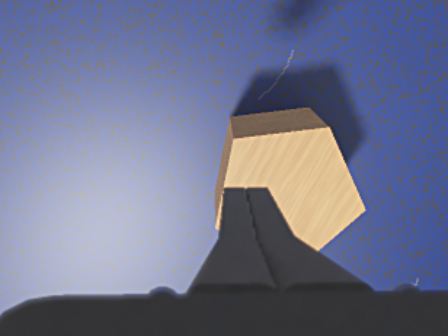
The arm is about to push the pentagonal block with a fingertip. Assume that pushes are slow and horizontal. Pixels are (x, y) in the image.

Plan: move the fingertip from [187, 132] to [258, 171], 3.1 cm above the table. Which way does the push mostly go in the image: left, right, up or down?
right

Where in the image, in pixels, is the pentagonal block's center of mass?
[280, 178]

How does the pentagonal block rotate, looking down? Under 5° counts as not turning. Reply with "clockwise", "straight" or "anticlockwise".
straight
